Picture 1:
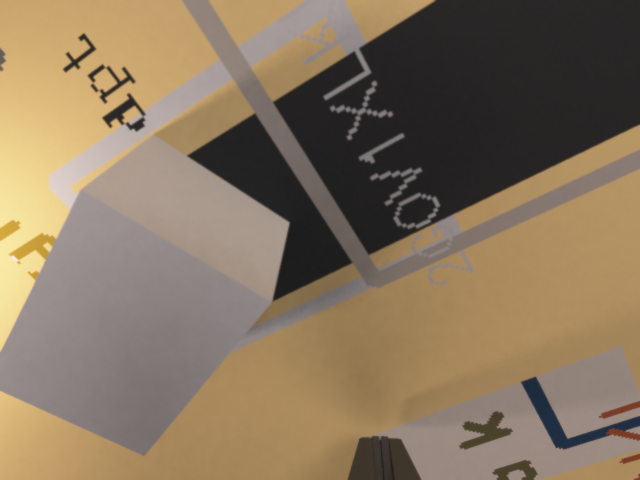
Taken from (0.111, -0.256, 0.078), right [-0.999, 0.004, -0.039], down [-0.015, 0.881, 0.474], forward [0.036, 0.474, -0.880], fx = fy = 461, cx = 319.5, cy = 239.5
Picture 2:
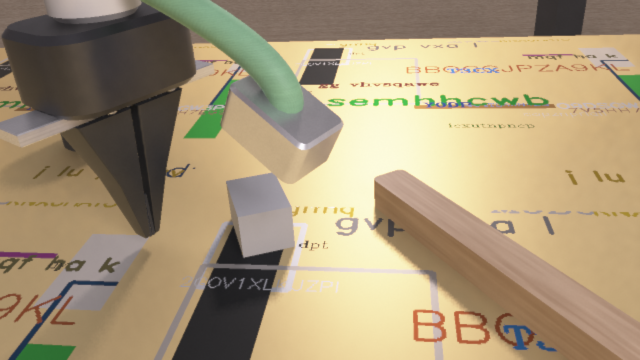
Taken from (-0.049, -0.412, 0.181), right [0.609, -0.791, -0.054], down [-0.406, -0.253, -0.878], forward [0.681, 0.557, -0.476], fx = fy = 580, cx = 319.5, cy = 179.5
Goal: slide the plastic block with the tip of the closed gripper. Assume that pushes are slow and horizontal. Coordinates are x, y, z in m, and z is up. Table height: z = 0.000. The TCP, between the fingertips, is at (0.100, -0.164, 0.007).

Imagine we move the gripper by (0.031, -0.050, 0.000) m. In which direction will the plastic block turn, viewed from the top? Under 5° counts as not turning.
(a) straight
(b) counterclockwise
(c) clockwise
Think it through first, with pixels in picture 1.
The push goes from (378, 447) to (220, 257).
In picture 1, it goes mostly up.
The center of mass is at (148, 297). Projected to the push's height, it's at (160, 277).
The push's line passes right of the center of mass.
Pushing up, right of the center of mass, turns it counterclockwise.
Answer: b
